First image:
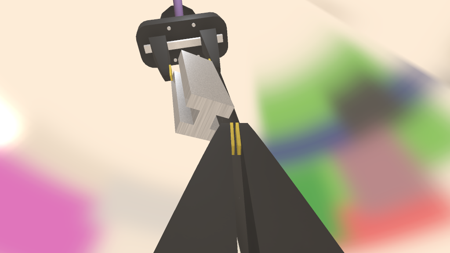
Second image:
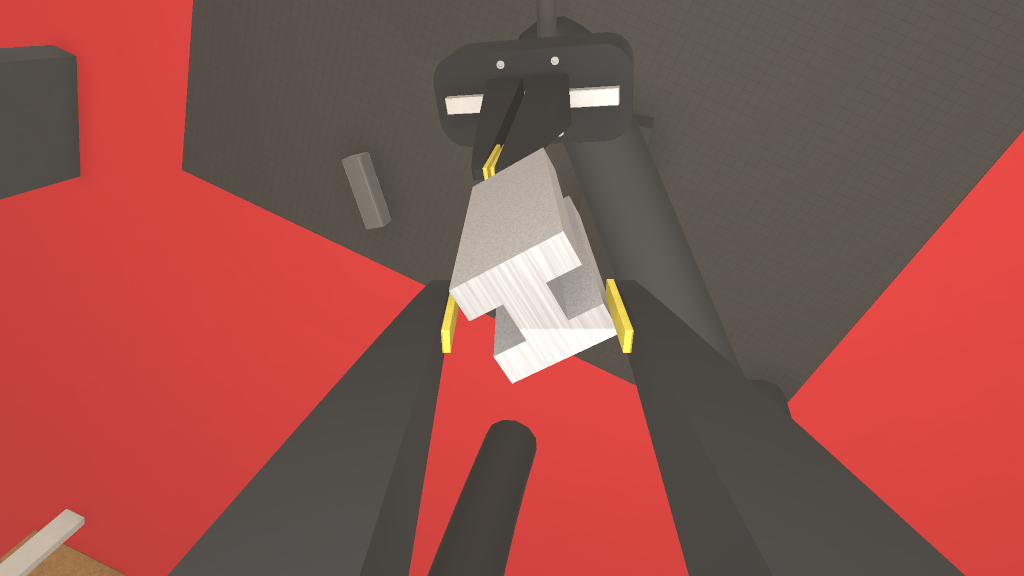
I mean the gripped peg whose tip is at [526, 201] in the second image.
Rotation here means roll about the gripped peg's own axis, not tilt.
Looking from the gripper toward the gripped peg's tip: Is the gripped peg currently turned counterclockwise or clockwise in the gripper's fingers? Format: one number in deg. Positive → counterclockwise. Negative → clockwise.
29

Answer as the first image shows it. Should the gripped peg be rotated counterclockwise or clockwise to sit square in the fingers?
Counterclockwise

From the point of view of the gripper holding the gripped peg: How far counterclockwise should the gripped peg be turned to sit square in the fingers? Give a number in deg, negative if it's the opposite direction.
-29
